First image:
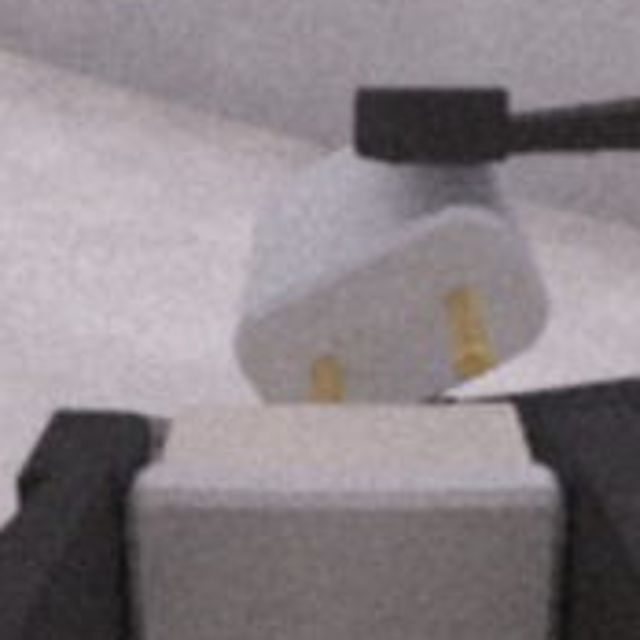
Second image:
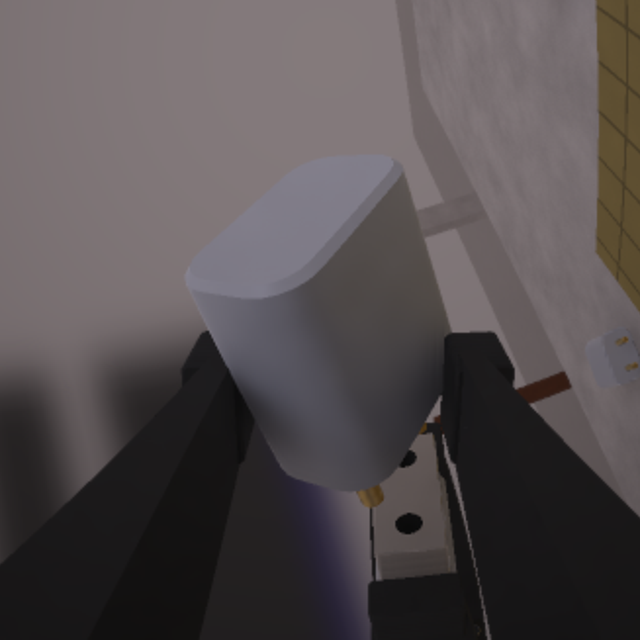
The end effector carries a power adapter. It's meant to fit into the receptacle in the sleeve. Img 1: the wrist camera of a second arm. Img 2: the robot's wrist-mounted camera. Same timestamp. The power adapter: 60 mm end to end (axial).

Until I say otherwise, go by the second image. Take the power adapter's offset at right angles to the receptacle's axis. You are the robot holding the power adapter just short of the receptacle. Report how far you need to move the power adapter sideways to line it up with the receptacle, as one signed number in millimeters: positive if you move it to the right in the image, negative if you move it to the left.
+1 mm

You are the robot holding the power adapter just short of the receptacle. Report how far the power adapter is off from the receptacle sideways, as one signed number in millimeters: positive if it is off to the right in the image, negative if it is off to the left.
-1 mm

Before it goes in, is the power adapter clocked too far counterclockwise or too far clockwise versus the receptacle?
clockwise

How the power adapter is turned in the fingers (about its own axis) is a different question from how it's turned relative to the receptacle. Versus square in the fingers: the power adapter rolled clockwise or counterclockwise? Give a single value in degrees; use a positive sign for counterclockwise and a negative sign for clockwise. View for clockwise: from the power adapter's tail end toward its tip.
-30

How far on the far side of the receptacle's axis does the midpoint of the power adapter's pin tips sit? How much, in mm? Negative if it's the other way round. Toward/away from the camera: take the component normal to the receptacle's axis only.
-6

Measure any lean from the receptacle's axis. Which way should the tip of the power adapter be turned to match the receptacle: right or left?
Left

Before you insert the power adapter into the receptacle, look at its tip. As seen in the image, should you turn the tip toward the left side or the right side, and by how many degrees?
The left side, 8 degrees
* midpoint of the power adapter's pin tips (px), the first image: (397, 401)
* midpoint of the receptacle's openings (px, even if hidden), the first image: (345, 469)
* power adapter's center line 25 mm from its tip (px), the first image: (389, 304)
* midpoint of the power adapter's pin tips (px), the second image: (396, 463)
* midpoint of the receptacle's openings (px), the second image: (406, 489)
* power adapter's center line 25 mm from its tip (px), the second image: (360, 376)
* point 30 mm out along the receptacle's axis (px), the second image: (392, 395)
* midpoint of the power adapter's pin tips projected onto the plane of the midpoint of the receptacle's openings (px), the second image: (403, 510)
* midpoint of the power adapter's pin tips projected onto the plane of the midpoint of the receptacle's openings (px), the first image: (403, 461)
